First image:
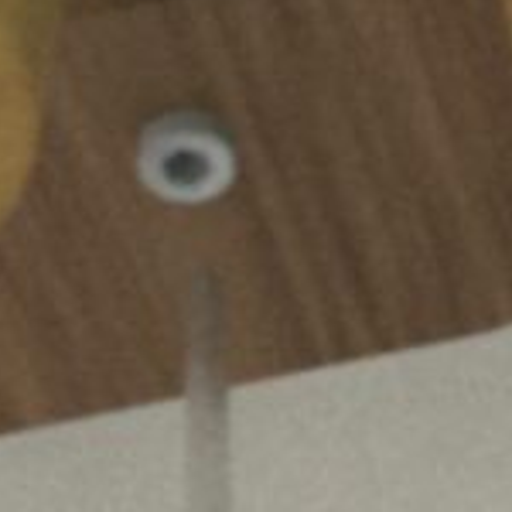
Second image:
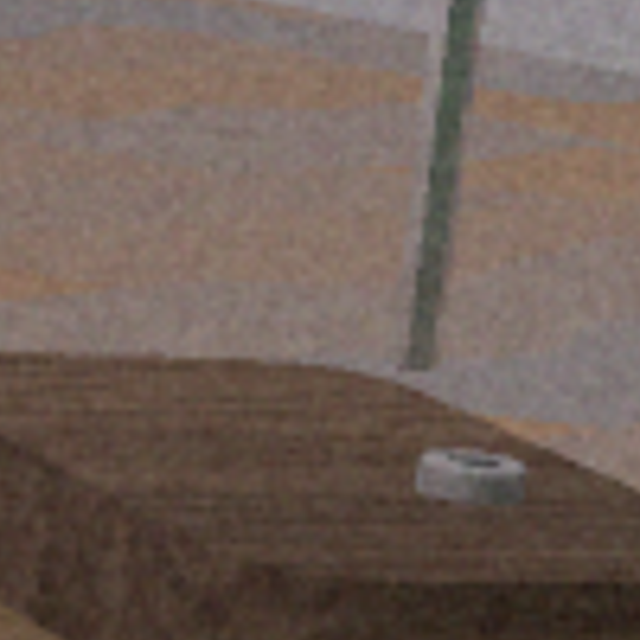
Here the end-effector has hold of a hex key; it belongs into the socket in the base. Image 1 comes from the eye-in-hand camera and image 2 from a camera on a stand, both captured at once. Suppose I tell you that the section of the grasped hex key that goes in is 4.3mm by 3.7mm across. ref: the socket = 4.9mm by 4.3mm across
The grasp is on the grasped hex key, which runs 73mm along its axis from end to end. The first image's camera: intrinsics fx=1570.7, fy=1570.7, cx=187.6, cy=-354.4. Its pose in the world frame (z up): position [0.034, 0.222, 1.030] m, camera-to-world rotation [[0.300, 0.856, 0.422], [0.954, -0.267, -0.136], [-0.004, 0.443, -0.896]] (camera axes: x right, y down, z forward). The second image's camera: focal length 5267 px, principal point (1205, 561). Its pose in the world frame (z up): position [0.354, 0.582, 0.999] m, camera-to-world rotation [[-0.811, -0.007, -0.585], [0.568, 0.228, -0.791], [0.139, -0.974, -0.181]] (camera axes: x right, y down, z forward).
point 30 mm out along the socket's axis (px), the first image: (184, 451)
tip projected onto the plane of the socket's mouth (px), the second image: (404, 458)
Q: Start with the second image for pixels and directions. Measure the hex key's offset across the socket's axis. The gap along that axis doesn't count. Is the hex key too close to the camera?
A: Yes.
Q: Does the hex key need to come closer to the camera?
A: No.
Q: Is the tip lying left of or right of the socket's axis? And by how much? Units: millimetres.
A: left, 6 mm
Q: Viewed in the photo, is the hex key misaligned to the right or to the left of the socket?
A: Left
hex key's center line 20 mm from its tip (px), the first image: (208, 478)
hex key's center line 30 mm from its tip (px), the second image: (457, 15)
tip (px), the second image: (414, 367)
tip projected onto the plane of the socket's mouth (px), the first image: (205, 217)
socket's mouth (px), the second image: (473, 460)
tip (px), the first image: (205, 282)
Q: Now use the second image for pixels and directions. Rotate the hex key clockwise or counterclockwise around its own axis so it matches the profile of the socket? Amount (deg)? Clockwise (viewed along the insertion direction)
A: counterclockwise, 17 deg
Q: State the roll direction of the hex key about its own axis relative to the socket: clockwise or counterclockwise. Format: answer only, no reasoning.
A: clockwise
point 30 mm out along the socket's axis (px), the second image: (514, 113)
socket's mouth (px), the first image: (186, 169)
